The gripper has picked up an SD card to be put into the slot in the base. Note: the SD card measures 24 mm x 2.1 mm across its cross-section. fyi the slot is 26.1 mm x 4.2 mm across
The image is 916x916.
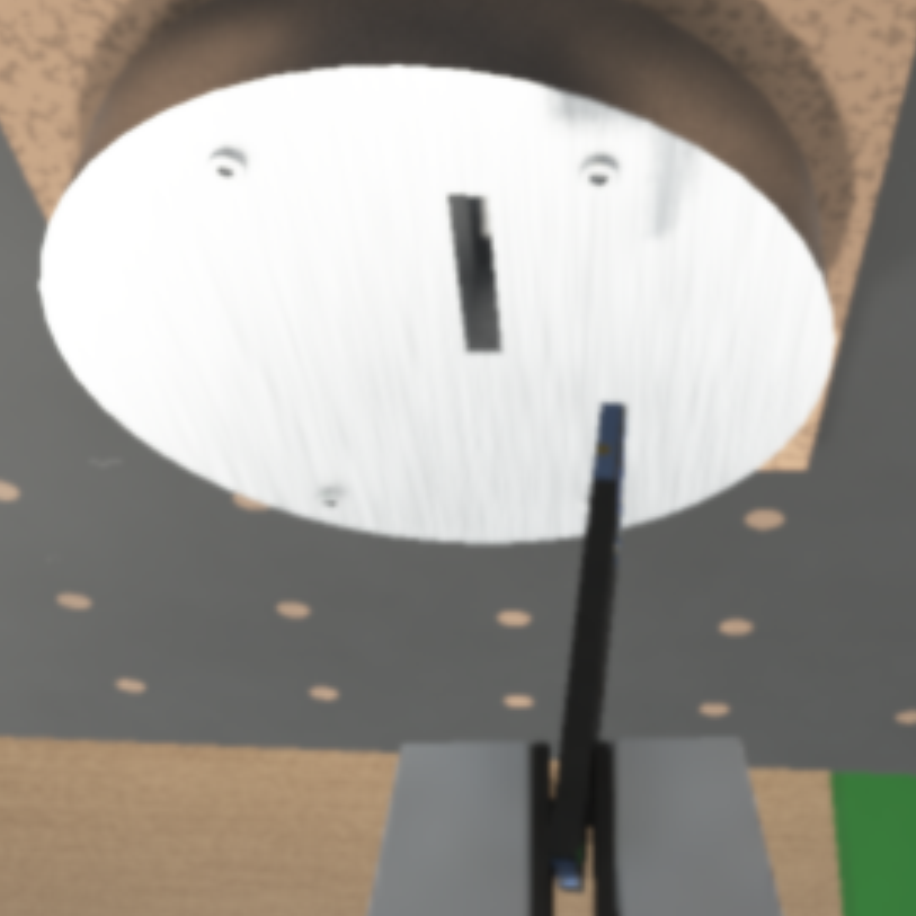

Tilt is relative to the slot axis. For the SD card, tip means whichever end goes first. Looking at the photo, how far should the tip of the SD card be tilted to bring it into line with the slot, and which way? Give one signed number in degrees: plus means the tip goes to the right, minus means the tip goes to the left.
-4°
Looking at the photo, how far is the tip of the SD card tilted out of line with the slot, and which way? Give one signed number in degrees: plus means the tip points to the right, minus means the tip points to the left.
4°
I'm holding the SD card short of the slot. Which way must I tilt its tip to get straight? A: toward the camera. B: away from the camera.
B
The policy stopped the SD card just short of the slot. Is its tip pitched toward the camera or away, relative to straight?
Its tip is pitched toward the camera.
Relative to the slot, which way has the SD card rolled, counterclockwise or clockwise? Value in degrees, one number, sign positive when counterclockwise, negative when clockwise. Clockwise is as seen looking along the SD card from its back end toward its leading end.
0
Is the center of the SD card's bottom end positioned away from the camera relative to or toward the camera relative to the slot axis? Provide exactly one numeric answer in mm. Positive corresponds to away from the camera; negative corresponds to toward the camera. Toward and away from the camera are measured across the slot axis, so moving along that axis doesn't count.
-9.2
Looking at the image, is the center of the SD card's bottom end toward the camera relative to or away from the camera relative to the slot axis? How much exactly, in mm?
toward, 9.2 mm
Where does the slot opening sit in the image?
[476, 279]
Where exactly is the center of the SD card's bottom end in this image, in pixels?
[612, 462]
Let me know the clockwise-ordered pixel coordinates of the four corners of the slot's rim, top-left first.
[445, 193], [489, 193], [503, 353], [465, 353]
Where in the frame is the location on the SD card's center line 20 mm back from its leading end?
[586, 704]
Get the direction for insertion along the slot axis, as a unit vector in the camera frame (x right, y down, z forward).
[0.04, -0.77, 0.64]
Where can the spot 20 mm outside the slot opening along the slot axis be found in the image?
[458, 445]
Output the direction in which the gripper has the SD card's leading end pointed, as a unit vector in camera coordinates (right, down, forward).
[0.12, -0.85, 0.52]
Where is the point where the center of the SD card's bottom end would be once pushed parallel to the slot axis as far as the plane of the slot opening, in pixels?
[616, 229]
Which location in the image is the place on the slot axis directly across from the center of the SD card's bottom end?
[452, 505]
